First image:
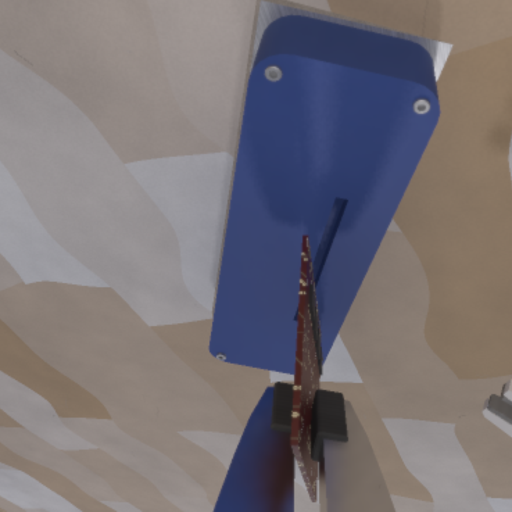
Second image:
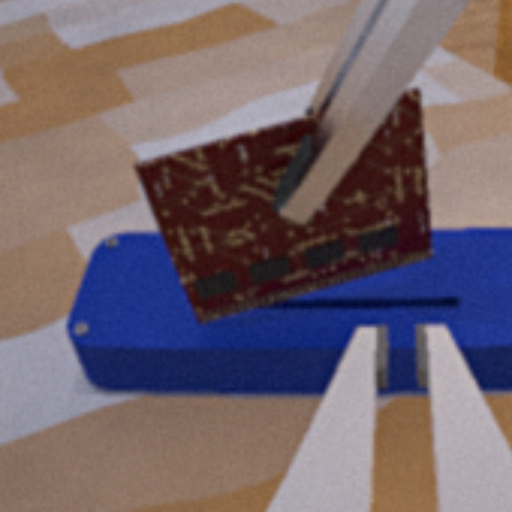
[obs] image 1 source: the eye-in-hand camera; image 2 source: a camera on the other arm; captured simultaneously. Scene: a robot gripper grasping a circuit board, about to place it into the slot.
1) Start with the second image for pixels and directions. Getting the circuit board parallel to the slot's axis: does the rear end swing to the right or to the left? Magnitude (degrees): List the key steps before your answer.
Leading end at (316, 289)
50 mm back along its center line: (280, 137)
If it were straight, that would be at (304, 126)
The difference has a component of 24.5 px to the left
At about 4.58 px/mm, that's 24.5 / 4.58 = 5.3 mm
Its rear end leans asin(5.3 / 50) = 6° that way, so its leading end points to the right
Final answer: Right, 6 degrees
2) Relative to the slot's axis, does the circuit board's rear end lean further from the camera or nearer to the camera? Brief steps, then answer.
Leading end at (316, 289)
50 mm back along its center line: (280, 137)
If it were straight, that would be at (304, 126)
The difference has a component of 7.7 px nearer to the camera
At about 2.5 px/mm, that's 7.7 / 2.5 = 3.1 mm
Its rear end leans asin(3.1 / 50) = 4° that way, so its leading end points further from the camera
Final answer: Nearer
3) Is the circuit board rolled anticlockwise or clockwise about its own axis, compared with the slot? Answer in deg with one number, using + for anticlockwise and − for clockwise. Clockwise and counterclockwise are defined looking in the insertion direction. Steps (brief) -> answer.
Across its leading end, its midline runs from (202, 321) to (428, 257)
Matched to the slot, that would run from (203, 298) to (434, 279)
So it's rolled about 15° anticlockwise
Final answer: +15
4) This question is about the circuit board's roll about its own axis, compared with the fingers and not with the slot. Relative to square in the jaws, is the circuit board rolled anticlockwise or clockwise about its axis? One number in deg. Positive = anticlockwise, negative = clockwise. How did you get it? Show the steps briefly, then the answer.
Across its leading end, its midline runs from (202, 321) to (428, 257)
Square in the fingers, that would run from (202, 299) to (434, 278)
So it's rolled about 14° anticlockwise
Final answer: +14
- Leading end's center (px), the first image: (313, 291)
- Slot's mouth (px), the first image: (317, 268)
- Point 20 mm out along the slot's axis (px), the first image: (311, 322)
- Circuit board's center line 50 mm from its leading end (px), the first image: (306, 464)
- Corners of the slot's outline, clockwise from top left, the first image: (335, 197), (348, 199), (303, 322), (293, 320)
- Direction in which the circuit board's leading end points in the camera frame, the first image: [0.05, -0.77, 0.64]
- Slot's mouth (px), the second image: (335, 303)
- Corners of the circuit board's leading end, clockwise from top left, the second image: (202, 319), (427, 255), (429, 259), (203, 323)
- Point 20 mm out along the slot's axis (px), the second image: (332, 247)
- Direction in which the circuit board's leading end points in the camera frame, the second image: [0.11, 0.70, 0.71]
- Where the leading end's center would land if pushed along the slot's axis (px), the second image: (317, 304)
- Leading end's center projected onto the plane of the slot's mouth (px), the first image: (314, 276)
